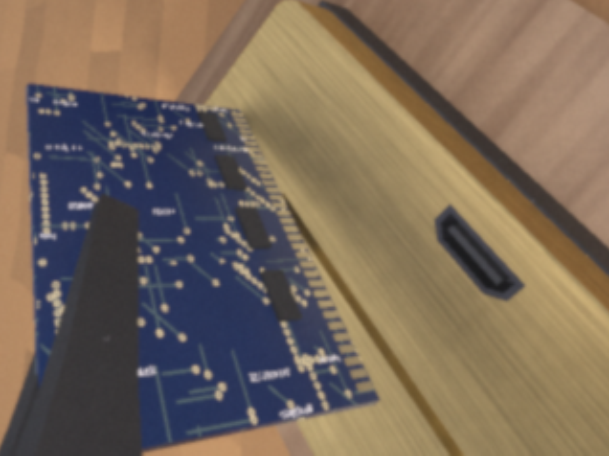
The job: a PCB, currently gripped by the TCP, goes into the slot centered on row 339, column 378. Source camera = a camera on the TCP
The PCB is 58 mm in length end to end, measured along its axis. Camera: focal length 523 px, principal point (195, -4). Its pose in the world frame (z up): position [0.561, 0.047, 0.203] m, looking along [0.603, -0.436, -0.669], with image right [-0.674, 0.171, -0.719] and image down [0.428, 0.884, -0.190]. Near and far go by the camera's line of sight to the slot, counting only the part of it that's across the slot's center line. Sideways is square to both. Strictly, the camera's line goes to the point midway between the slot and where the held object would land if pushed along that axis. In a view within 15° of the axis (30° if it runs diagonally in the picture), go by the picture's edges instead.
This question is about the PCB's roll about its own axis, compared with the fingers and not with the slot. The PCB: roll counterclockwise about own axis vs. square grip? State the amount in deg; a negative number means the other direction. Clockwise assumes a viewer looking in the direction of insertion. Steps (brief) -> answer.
Across its leading end, its midline runs from (241, 115) to (374, 393)
Square in the fingers, that would run from (241, 117) to (376, 391)
So it's rolled about 1° clockwise
So: -1
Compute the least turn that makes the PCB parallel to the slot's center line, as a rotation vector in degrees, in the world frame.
[-8, -13, 0]
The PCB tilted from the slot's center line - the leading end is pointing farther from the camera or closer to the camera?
Closer
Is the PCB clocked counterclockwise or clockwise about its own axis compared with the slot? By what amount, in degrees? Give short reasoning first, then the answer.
Across its leading end, its midline runs from (241, 115) to (374, 393)
Matched to the slot, that would run from (241, 116) to (375, 392)
So it's rolled about 1° clockwise
So: Clockwise, 1°
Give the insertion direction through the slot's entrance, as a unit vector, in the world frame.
[0.00, 0.00, -1.00]
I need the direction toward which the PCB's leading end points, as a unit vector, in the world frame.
[-0.23, 0.13, -0.97]
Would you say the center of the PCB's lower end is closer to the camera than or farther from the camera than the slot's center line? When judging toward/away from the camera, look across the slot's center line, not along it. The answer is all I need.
Farther
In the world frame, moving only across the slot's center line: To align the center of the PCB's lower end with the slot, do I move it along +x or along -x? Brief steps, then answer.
Move down in the image ≈ 24.8 mm, along [-0.13, 0.99, 0.00]
Move farther from the camera ≈ -5.0 mm, along [0.99, 0.13, 0.00]
x: 24.8 × -0.13 + -5.0 × 0.99 = -8.2 mm
So: -x
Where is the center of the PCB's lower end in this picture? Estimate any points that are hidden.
(293, 223)
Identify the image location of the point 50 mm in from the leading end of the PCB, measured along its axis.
(74, 221)
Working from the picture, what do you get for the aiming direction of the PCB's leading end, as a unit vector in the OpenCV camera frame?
[0.87, 0.20, 0.45]
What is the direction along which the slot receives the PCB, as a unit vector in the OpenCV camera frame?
[0.72, 0.19, 0.67]
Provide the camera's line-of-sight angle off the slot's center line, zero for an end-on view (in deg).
33°
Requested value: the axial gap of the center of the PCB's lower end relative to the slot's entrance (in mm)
7.9 mm
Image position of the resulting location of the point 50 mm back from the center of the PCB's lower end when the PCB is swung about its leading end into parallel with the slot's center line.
(105, 255)
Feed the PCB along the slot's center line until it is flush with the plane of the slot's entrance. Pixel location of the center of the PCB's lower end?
(313, 220)
